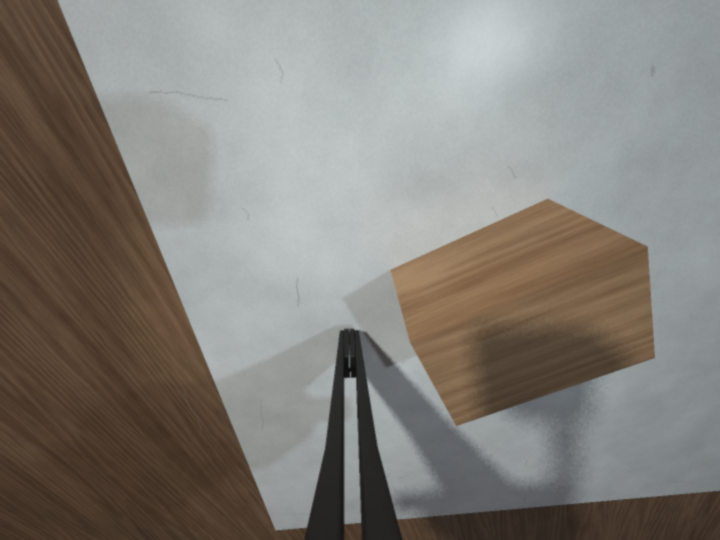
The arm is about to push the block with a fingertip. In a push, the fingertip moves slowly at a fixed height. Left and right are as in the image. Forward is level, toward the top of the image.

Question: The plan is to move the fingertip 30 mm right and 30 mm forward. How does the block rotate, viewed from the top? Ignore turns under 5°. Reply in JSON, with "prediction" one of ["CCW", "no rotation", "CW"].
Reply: {"prediction": "CW"}
